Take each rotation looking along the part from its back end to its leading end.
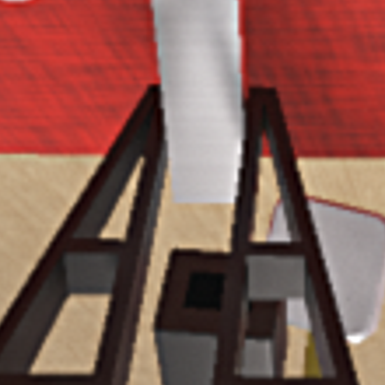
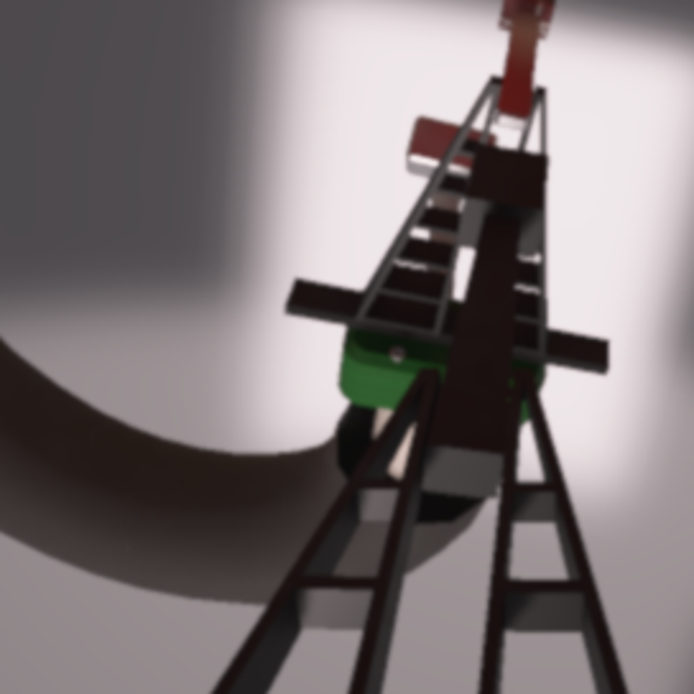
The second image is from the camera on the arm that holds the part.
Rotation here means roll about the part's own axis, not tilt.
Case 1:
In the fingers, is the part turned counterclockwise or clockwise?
clockwise
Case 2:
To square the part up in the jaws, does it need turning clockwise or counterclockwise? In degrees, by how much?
9° counterclockwise
